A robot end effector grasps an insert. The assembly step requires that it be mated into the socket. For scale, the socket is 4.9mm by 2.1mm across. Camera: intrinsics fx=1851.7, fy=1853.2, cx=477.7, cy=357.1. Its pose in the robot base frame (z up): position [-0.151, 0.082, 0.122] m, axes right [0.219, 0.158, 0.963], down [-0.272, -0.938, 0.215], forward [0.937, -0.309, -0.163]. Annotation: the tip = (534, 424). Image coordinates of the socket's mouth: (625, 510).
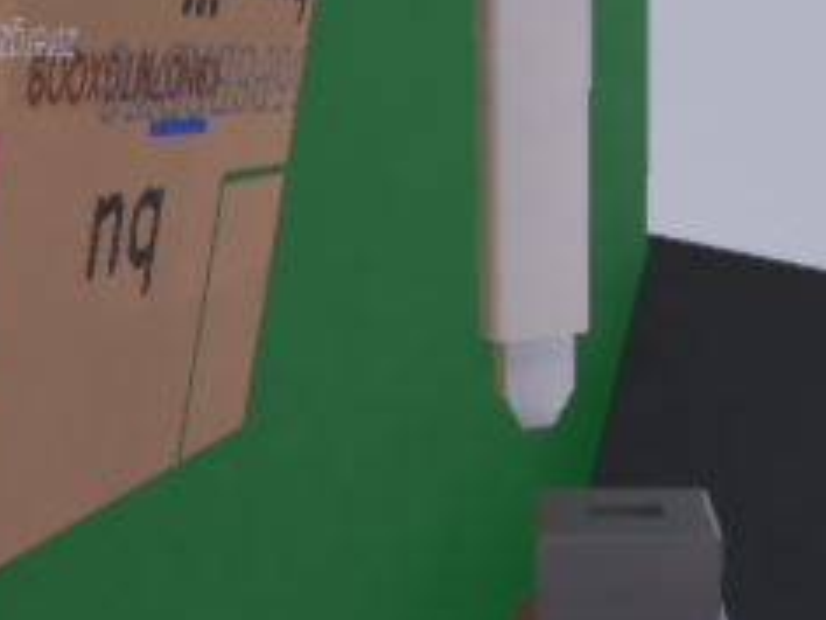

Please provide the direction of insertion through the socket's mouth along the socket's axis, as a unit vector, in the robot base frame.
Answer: [0.00, -0.99, 0.16]
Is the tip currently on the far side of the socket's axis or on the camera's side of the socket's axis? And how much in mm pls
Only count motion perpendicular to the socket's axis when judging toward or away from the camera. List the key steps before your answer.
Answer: Tip at (534, 424), socket at (625, 510)
Gap along the axis ≈ 5.8 mm
Pushed straight in, it lands at (534, 511)
Its miss has a component of 2.7 px towards the camera
Scale that way ≈ 5.6 px/mm
Offset = 2.7 / 5.6 = 0.5 mm
Answer: Camera's side, 0.5 mm
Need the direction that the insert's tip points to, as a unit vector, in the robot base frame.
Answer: [0.00, -0.98, 0.18]
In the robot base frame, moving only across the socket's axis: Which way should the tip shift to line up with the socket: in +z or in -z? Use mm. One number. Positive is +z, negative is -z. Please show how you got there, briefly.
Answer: Move right ≈ 5.8 mm, along [0.16, 0.16, 0.97]
Move away from the camera ≈ 0.5 mm, along [0.99, -0.03, -0.16]
z: 5.8 × 0.97 + 0.5 × -0.16 = 5.5 mm
Answer: 5.5
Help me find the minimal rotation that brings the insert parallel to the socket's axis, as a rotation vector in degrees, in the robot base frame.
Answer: [1, 0, 0]
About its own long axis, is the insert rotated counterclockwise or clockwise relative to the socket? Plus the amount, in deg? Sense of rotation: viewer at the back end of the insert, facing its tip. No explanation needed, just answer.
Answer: Counterclockwise, 22 deg
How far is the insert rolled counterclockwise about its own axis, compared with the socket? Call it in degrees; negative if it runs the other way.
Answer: 22
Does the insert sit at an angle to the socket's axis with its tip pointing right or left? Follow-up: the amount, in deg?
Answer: Right, 1 deg
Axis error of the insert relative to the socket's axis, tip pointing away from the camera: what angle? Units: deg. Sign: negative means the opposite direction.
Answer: 0
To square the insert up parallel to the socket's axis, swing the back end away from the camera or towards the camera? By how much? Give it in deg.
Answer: 0 deg
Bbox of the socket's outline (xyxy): [586, 504, 664, 516]
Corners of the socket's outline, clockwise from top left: (586, 504), (661, 504), (664, 516), (587, 516)
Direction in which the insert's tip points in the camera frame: [0.01, 0.96, 0.27]
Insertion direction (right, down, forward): [0.00, 0.96, 0.28]
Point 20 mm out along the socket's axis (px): (632, 202)
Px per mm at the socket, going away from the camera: 5.6
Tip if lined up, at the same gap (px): (627, 424)
